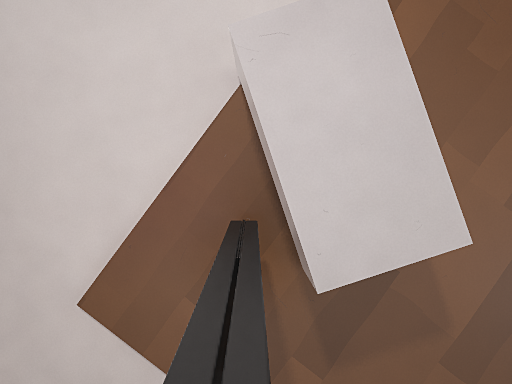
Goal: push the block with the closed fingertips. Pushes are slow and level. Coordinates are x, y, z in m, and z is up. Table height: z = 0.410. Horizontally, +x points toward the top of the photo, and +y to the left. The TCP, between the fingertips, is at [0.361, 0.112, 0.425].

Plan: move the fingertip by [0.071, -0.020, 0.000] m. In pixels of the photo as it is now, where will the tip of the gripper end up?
[285, 86]

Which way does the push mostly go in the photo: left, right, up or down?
up

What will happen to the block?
It slides, and turns clockwise by about 20° (seen from above).
